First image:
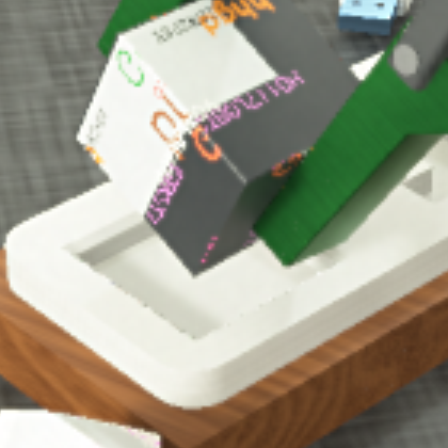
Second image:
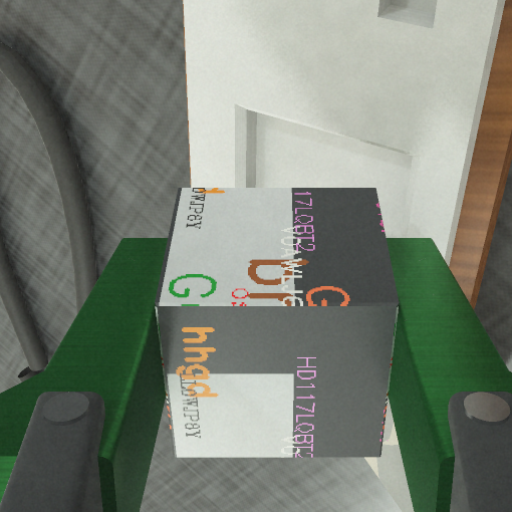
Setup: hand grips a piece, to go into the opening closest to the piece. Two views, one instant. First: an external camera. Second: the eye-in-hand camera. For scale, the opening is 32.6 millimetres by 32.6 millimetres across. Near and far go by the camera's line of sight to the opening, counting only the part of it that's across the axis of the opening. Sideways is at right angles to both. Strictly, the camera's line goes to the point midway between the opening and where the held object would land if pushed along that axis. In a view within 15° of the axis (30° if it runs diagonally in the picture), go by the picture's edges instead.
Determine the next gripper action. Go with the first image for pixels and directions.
Tilt the piece's back end 18.1 deg to the left and 19.7 deg away from the viewer, pivoting on its leading end. Roll it 2.1 deg clockwise, as seen from its back end. Then push it straight in.
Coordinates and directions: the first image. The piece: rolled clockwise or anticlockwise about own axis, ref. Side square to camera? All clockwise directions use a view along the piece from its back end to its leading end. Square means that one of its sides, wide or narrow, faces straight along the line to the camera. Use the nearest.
Clockwise
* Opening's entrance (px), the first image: [205, 251]
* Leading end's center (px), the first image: [203, 170]
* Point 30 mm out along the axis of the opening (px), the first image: [203, 104]
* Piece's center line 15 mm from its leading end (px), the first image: [231, 117]
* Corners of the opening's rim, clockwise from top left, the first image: [73, 247], [214, 178], [337, 255], [197, 333]
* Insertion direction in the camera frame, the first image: [-0.03, 0.78, 0.62]
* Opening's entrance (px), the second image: [316, 208]
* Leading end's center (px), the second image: [277, 262]
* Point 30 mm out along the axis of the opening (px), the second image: [240, 308]
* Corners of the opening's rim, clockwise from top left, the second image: [242, 113], [409, 160], [388, 298], [241, 246]
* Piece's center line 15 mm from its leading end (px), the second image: [277, 325]
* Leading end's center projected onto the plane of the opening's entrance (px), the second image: [317, 209]
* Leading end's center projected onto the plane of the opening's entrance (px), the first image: [205, 252]
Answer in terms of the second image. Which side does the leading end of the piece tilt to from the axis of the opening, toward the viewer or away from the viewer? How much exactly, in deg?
13.5 deg away
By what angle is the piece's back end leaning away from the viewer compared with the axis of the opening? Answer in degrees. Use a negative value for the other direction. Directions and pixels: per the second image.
-13.5
